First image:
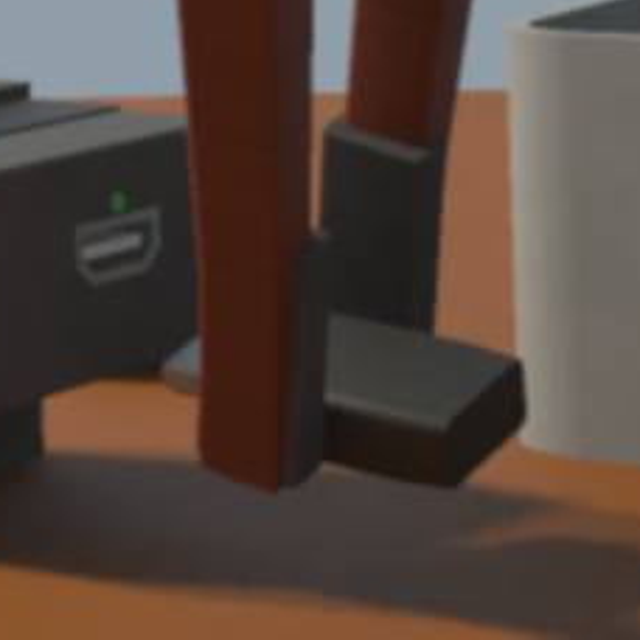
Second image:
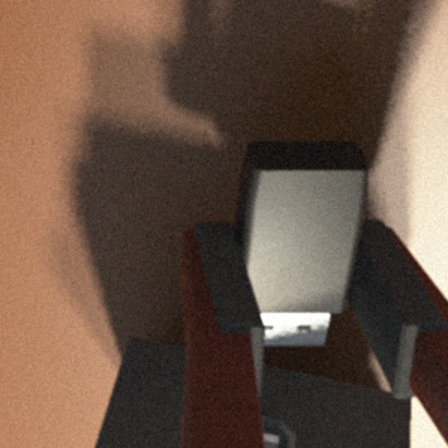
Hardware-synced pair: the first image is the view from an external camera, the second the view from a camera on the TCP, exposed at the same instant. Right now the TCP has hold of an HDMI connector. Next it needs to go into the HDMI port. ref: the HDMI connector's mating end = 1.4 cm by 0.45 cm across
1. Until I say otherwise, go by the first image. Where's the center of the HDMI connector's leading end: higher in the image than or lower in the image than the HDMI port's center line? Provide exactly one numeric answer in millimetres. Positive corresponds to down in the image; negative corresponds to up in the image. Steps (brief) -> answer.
Tip at [195, 355], HDMI port at [118, 247]
Gap along the axis ≈ 12.3 mm
Pushed straight in, it lands at [106, 345]
Its miss has a component of 99.0 px down in the image
Scale that way ≈ 8.65 px/mm
Offset = 99.0 / 8.65 = 11.4 mm
Final answer: +11.4
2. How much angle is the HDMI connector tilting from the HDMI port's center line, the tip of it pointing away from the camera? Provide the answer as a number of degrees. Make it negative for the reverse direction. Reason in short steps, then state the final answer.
If it were straight, the HDMI connector would be seen about 57° from end-on
It's seen about 59° from end-on
Its back end leans 59 - 57 = 2° away from the camera, so its tip points towards the camera
Final answer: -2
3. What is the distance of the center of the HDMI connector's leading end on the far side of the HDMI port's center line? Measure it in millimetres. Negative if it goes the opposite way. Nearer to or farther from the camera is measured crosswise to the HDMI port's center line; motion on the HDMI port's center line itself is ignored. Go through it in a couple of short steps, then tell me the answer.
The first image: tip at [195, 355], HDMI port at [118, 247]
The second image: tip at [280, 337], HDMI port at [246, 429]
Let g be the gap along the axis, d the offset away from the first image's camera, and s the offset downward in the first image
s ≈ 11.4 mm
In the first image it looks 9.7 mm out along the axis: 0.82 g + 0.57 d - 0.01 s = 9.7
In the second image it looks 3.2 mm across the axis (right is positive): -0.98 d + 0.22 s = 3.2
Solving: g = 12.5 mm, d = -0.7 mm
Final answer: -0.7
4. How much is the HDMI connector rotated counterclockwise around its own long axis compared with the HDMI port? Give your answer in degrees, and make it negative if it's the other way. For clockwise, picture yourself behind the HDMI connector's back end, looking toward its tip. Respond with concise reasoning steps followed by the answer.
Across its tip, its midline runs from [193, 338] to [197, 373]
Matched to the HDMI port, that would run from [196, 336] to [194, 375]
So it's rolled about 16° counterclockwise
Final answer: +16
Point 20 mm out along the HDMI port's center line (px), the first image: [264, 261]
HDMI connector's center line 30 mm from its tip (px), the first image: [429, 410]
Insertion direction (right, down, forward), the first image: [-0.73, -0.01, 0.69]
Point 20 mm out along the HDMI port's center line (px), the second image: [258, 353]
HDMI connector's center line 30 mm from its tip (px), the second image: [301, 193]
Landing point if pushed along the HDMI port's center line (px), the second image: [272, 382]
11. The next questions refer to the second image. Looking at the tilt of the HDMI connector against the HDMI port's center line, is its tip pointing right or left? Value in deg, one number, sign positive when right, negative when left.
+1
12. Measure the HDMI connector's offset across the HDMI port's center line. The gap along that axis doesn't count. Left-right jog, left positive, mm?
3.0 mm
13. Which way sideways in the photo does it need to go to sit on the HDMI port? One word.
left
